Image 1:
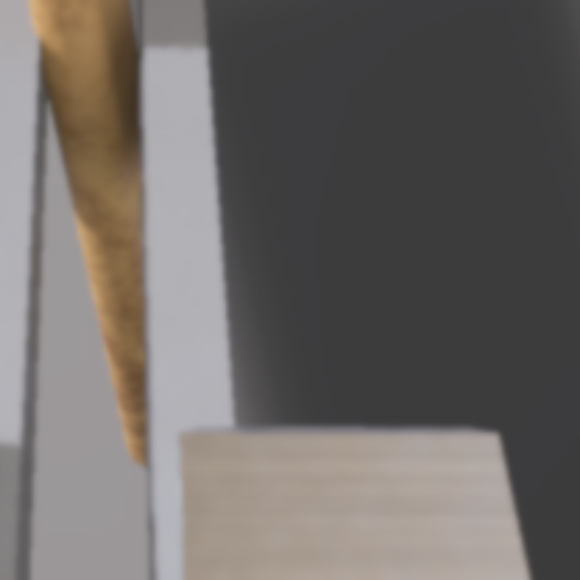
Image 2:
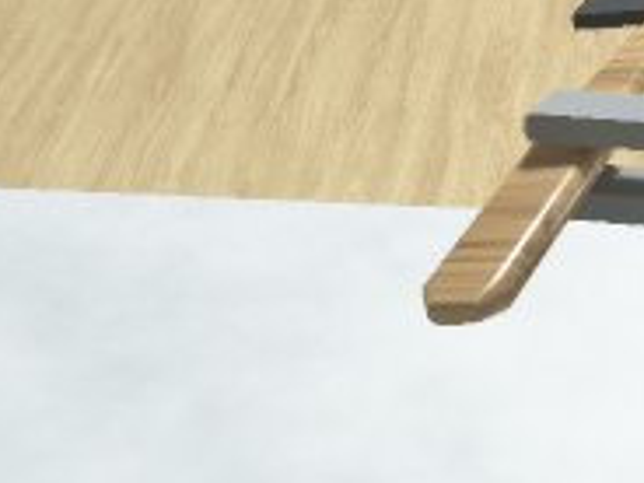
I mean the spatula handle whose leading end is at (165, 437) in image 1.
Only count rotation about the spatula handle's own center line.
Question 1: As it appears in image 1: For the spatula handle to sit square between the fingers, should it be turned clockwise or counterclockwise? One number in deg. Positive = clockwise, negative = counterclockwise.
-8.1
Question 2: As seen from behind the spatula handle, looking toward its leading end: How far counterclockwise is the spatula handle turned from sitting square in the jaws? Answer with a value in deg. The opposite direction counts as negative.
-8.1
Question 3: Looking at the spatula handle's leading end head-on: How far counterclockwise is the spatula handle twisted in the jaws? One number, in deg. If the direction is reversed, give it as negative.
8.1
